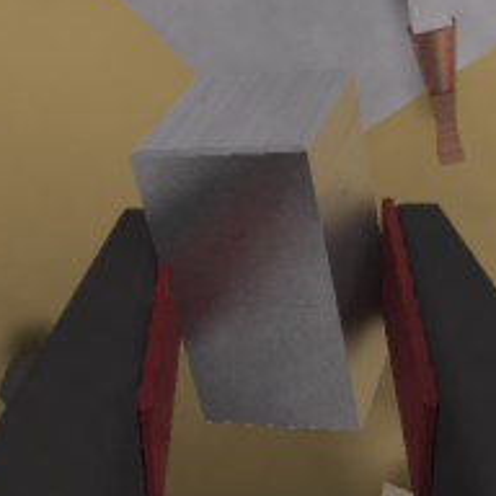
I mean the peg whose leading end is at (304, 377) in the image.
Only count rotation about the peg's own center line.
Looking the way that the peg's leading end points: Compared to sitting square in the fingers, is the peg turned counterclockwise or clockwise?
clockwise

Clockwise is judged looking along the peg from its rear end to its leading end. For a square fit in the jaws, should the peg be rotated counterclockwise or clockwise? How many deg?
counterclockwise, 17.9 degrees
